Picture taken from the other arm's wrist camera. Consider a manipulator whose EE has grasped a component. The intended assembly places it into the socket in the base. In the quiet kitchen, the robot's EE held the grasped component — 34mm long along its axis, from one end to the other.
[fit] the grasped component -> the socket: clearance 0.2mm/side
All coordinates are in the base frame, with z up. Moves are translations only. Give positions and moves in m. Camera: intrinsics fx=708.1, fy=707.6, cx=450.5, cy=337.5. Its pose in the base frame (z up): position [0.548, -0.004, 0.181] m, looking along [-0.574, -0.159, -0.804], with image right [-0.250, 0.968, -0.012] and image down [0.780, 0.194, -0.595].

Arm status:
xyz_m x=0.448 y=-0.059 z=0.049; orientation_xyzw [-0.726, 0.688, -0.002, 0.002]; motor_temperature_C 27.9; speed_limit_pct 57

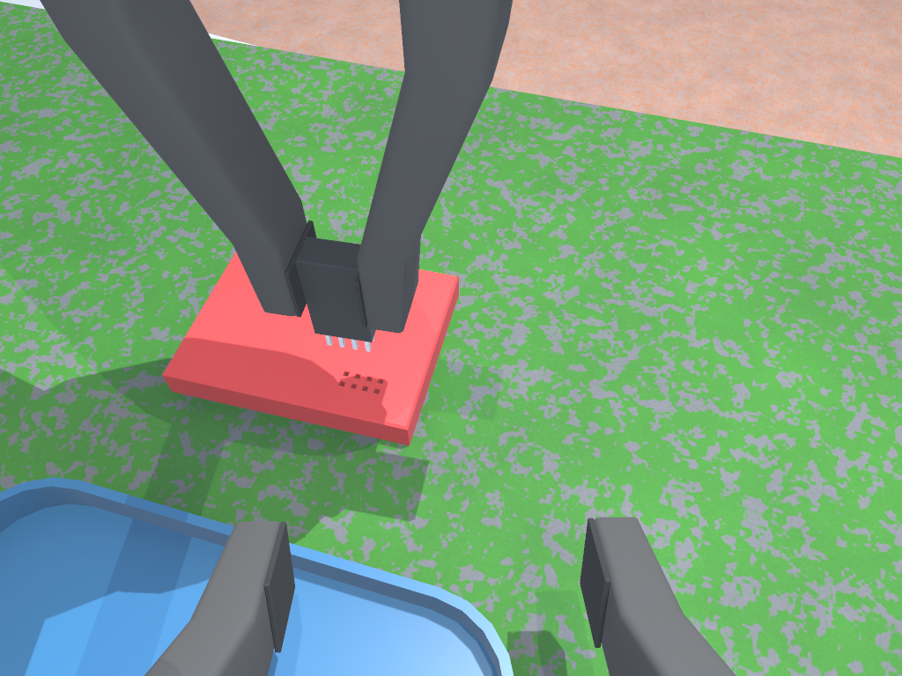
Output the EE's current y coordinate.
-0.059
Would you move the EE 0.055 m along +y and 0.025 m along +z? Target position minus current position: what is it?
x=0.000 y=0.055 z=0.025
